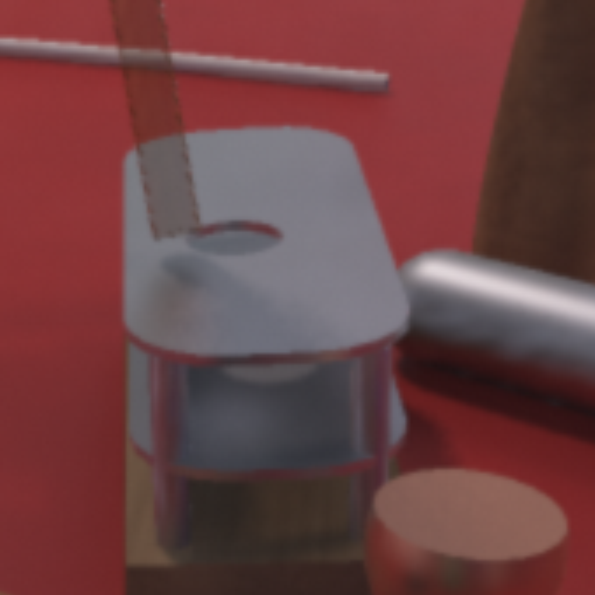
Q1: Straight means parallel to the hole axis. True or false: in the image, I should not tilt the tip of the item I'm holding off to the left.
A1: False
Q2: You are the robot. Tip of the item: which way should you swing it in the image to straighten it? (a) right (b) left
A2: b
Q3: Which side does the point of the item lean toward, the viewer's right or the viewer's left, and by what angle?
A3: The viewer's right, 8°
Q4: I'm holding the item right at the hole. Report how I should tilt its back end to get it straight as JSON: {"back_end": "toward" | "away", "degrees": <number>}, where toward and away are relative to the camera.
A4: {"back_end": "toward", "degrees": 14}
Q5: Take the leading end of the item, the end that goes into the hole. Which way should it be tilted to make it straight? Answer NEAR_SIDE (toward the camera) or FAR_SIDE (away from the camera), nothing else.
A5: FAR_SIDE
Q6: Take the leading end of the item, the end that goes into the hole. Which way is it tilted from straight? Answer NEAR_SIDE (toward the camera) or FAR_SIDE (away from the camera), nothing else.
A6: NEAR_SIDE
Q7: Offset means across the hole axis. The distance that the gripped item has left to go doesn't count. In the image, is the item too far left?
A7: Yes
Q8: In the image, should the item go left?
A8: No
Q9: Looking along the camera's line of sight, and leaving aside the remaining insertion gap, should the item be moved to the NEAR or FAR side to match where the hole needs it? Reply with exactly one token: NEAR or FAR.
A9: FAR
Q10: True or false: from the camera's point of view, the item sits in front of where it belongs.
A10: True
